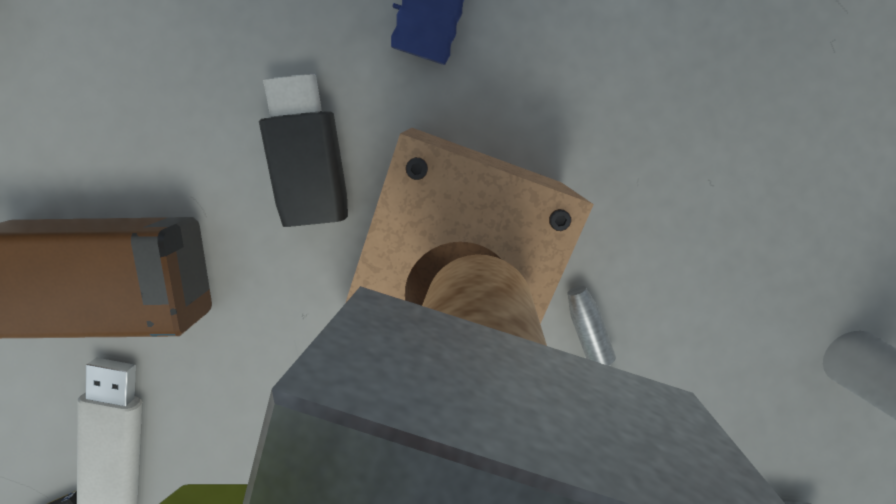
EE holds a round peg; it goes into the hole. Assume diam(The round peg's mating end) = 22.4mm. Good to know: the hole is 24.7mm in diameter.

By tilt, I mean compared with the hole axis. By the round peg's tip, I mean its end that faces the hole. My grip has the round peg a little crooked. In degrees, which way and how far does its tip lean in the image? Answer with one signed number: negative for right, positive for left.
-3°
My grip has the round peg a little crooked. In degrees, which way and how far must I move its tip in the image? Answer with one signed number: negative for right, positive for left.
3°
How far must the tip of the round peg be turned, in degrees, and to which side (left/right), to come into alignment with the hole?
3 degrees, left
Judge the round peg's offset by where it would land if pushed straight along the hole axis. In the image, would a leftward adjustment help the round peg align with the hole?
Yes
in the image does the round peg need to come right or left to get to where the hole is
left
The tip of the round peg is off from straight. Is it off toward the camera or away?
away
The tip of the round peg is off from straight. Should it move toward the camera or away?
toward
